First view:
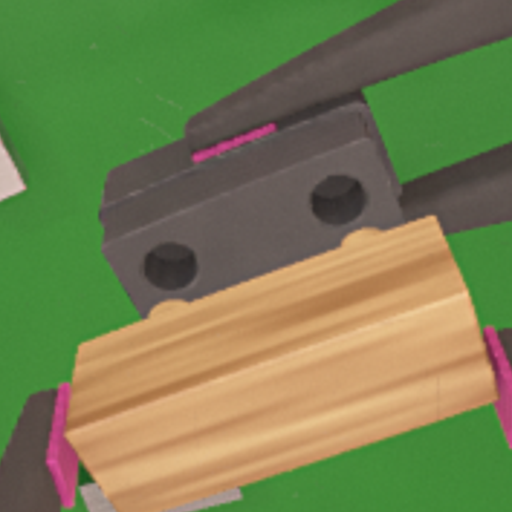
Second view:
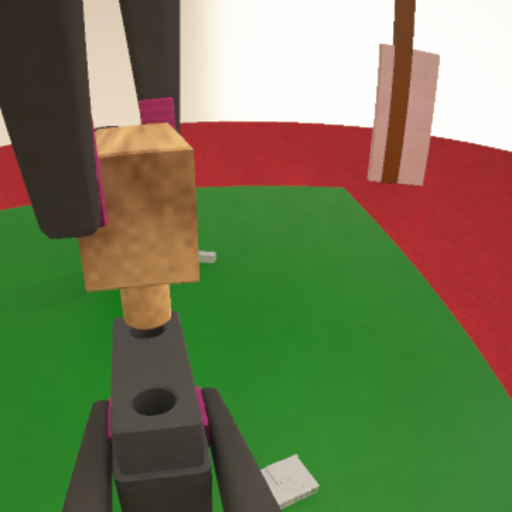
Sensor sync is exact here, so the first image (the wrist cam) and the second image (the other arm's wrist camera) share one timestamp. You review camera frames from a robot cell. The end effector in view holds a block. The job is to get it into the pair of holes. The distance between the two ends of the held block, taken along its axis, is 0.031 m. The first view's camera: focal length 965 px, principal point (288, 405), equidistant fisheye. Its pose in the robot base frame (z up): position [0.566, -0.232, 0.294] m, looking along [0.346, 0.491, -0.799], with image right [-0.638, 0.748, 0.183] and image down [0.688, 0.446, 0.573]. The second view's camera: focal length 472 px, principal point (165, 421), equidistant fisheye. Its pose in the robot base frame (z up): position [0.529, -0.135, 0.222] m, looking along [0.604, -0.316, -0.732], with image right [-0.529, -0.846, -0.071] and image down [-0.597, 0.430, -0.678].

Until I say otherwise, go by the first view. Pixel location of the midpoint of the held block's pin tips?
(269, 286)
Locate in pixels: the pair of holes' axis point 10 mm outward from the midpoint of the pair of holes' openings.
(256, 266)
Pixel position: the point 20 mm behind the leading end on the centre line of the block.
(277, 366)
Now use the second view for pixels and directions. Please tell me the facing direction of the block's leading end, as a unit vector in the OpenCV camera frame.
[0.07, 0.76, 0.64]
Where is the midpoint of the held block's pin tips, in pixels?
(146, 286)
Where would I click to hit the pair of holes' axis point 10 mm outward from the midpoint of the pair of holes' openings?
(144, 321)
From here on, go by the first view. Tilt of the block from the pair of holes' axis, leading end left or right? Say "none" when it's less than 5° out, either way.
none
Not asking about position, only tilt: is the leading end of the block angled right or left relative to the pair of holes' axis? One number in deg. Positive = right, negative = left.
0
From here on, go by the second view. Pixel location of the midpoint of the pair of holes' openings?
(149, 360)
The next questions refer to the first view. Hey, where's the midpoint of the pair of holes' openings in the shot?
(253, 235)
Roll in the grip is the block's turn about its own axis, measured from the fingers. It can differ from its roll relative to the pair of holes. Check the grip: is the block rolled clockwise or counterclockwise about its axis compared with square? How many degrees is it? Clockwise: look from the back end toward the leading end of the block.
15° counterclockwise
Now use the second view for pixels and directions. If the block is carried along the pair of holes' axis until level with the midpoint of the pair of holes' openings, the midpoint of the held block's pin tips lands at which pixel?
(155, 364)
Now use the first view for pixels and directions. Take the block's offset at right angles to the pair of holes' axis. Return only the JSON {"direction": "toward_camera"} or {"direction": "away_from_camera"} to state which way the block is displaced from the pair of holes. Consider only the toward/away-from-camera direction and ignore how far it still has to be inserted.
{"direction": "toward_camera"}
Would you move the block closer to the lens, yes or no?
No
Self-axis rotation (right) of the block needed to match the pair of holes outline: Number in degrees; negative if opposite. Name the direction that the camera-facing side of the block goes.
-1
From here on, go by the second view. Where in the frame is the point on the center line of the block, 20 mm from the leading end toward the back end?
(136, 190)
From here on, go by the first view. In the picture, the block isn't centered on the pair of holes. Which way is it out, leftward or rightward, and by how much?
Rightward, 1.6 mm
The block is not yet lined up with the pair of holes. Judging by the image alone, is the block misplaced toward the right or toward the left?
Toward the right
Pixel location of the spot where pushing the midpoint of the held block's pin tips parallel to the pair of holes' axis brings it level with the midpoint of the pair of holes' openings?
(262, 225)
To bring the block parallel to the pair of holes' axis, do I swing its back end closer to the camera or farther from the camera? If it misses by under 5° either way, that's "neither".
neither
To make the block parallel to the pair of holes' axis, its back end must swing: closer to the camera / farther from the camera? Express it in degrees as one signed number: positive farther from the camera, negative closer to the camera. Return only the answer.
1
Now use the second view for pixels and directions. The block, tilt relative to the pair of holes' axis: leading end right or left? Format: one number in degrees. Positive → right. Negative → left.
-1
